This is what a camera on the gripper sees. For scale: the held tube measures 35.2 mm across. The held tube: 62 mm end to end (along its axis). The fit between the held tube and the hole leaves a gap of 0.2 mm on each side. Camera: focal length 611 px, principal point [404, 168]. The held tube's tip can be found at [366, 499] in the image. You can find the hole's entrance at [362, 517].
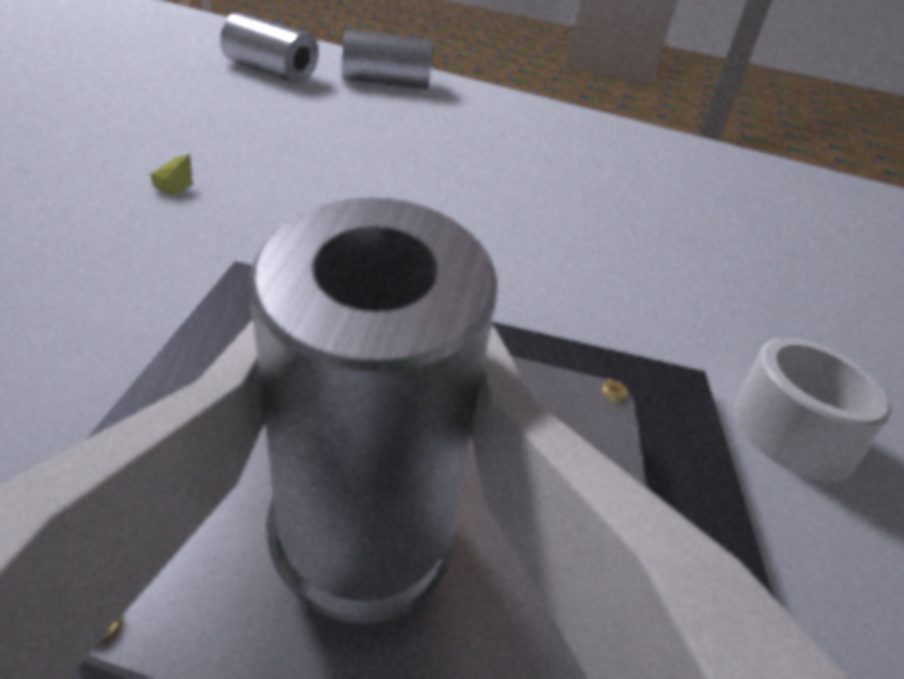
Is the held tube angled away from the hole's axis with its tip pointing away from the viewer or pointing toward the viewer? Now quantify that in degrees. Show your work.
If it were straight, the held tube would be seen about 35° from end-on
It's seen about 28° from end-on
Its tail end leans 35 - 28 = 7° toward the viewer, so its tip points away from the viewer
Final answer: away, 7°
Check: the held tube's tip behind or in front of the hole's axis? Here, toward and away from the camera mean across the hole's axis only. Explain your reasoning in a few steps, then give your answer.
Tip at [366, 499], hole at [362, 517]
Gap along the axis ≈ 10.5 mm
Pushed straight in, it lands at [362, 532]
Its miss has a component of 15.4 px toward the viewer
Scale that way ≈ 4.69 px/mm
Offset = 15.4 / 4.69 = 3.3 mm
Final answer: in front
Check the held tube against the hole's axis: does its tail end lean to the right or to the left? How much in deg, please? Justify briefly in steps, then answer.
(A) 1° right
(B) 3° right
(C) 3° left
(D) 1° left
Tip at [366, 499]
50 mm back along its center line: [373, 323]
If it were straight, that would be at [391, 300]
The difference has a component of 15.2 px to the left
At about 6.37 px/mm, that's 15.2 / 6.37 = 2.4 mm
Its tail end leans asin(2.4 / 50) = 3° that way, so its tip points to the right
Final answer: C
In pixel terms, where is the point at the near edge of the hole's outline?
[351, 609]
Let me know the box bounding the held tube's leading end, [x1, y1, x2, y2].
[275, 420, 454, 600]
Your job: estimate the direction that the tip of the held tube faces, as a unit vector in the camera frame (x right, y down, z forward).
[-0.05, 0.84, 0.55]
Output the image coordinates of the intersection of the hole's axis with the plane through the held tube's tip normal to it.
[366, 484]
